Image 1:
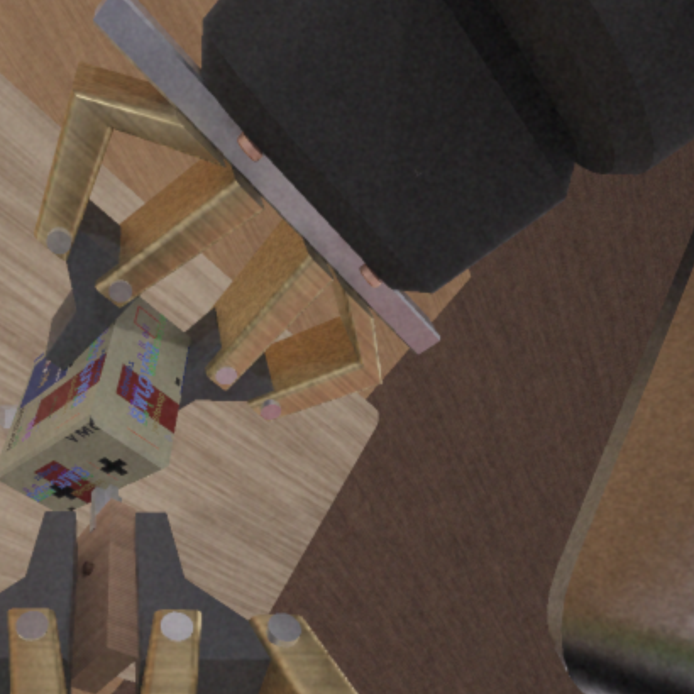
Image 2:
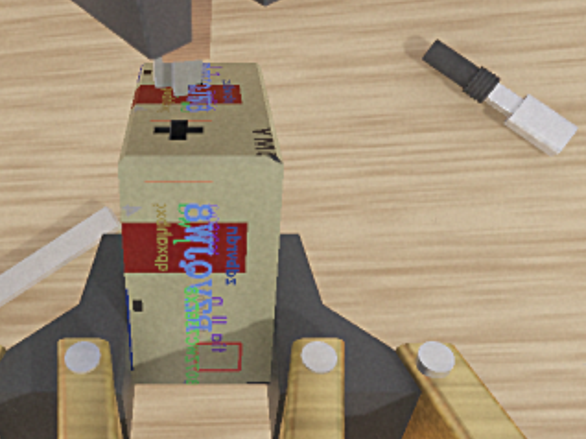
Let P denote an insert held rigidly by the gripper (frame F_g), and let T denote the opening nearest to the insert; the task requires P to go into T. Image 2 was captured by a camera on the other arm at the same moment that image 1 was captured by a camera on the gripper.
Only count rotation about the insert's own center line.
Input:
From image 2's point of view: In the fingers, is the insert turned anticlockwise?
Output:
No
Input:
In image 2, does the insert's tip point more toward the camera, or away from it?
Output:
Away
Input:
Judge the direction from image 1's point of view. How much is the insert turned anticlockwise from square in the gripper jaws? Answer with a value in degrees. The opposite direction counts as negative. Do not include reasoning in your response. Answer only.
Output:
-30
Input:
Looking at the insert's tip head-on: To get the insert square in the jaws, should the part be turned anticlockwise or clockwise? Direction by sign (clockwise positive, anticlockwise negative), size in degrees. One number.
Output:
30
